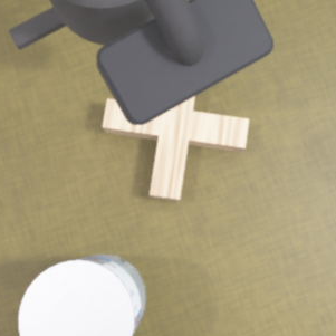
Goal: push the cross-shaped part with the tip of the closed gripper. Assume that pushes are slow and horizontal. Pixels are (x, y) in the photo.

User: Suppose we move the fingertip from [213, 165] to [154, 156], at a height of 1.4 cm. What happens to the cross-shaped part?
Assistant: It slides, and turns clockwise by about 30° (seen from above).
